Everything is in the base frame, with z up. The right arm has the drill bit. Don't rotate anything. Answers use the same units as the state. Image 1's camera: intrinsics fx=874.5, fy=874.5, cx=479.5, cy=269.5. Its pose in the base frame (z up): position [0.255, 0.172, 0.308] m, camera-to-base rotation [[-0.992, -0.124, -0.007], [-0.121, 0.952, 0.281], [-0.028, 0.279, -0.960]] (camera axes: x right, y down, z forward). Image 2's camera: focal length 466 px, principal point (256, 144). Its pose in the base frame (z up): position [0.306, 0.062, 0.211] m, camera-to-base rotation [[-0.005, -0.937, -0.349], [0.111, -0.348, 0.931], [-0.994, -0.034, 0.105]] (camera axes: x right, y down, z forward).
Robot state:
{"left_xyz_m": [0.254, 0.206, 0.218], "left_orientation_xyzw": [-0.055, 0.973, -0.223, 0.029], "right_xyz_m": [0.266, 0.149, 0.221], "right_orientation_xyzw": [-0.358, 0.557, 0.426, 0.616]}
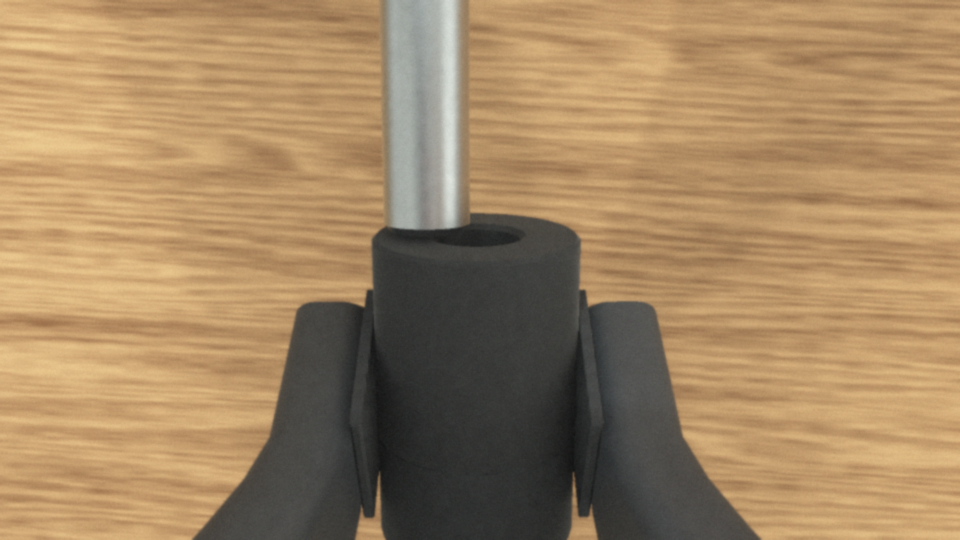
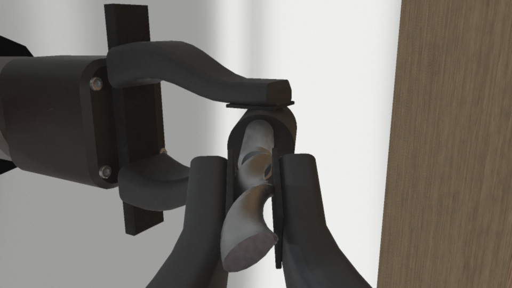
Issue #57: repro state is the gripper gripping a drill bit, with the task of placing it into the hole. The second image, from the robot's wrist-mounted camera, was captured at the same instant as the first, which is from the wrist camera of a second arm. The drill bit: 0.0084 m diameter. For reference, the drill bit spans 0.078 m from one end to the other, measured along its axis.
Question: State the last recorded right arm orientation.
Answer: [-0.358, 0.557, 0.426, 0.616]
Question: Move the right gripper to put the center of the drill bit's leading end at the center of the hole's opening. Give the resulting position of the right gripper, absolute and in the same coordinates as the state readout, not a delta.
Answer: [0.261, 0.149, 0.221]
